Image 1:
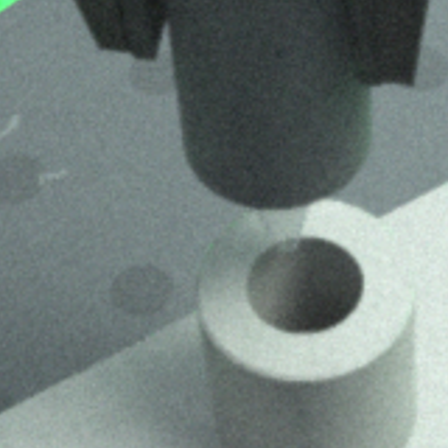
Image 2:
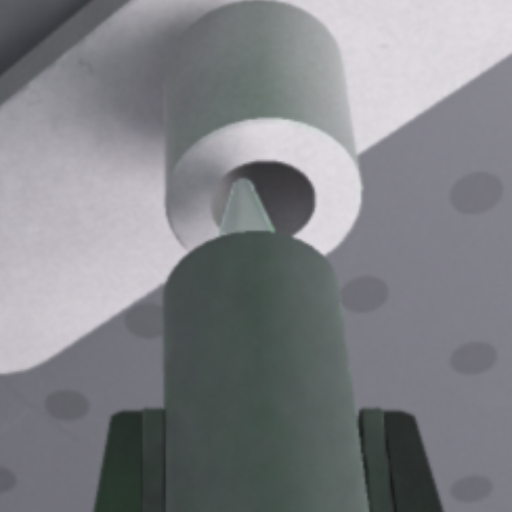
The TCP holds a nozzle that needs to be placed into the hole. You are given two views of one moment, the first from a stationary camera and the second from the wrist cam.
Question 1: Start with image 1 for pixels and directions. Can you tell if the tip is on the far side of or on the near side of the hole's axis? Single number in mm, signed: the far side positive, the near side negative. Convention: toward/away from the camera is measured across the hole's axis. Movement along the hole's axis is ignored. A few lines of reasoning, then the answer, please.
Image 1: tip at (286, 245), hole at (305, 284)
Image 2: tip at (242, 185), hole at (263, 203)
Let g be the gap along the axis, d the offset away from image 1's camera, and s the offset to the right in image 1
s ≈ -1.5 mm
In image 1 it looks 4.1 mm out along the axis: 0.56 g + 0.83 d = 4.1
In image 2 it looks -2.1 mm out along the axis: 0.63 g - 0.77 d - 0.11 s = -2.1
Solving: g = 1.3 mm, d = 4.0 mm
Answer: 4.0
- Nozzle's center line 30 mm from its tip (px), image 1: (271, 53)
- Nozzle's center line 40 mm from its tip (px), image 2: (262, 463)
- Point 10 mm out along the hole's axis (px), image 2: (267, 263)
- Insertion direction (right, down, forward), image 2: [0.00, -0.78, 0.62]
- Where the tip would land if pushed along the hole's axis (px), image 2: (241, 178)
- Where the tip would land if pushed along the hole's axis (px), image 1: (286, 252)
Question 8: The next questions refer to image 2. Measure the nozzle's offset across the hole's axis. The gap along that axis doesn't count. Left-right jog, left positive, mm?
-2.1 mm
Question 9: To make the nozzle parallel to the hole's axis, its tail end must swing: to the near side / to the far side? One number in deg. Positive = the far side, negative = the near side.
0
